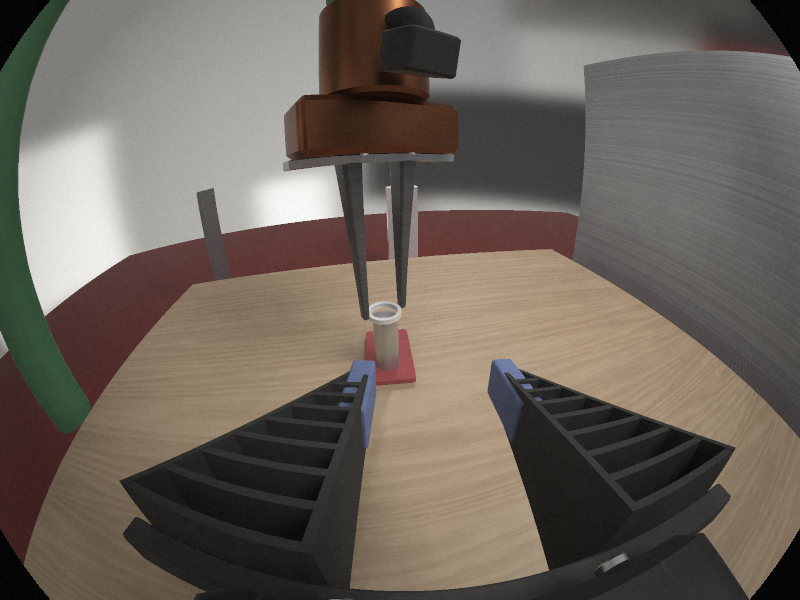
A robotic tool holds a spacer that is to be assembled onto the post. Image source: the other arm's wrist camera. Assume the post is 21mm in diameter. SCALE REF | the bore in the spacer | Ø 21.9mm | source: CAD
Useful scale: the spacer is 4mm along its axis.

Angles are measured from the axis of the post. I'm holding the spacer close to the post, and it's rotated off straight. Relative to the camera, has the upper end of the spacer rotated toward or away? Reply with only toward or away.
toward
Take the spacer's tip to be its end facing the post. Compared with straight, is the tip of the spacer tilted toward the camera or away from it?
The tip is tilted 3.6° away from the camera.
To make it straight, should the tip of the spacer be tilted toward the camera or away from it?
The tip should be tilted 3.6° toward the camera.
